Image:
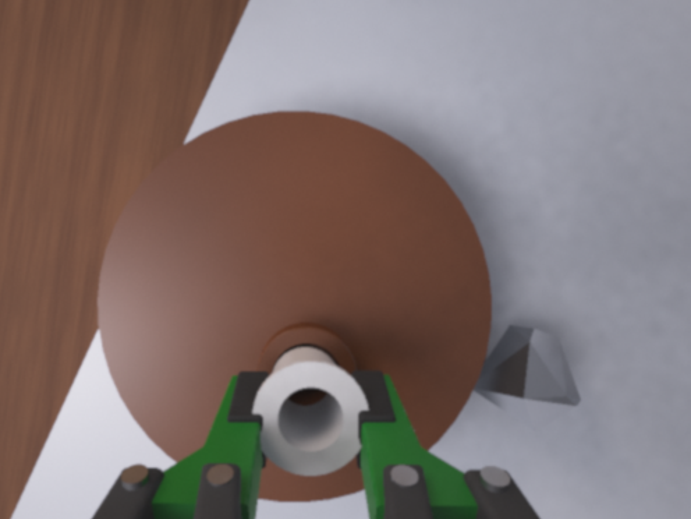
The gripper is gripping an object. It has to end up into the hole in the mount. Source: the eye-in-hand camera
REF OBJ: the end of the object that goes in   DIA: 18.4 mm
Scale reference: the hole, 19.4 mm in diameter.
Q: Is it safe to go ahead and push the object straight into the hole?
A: Yes. It's lined up and straight, so guide it straight in.
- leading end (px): [305, 380]
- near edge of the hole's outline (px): [304, 343]
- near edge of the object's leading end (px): [303, 347]
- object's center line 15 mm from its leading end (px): [307, 399]
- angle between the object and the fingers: 17 deg
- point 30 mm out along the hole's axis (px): [309, 417]
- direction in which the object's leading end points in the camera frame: [0.00, -0.08, 1.00]
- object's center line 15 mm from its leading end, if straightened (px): [306, 398]
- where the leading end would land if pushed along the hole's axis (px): [305, 378]
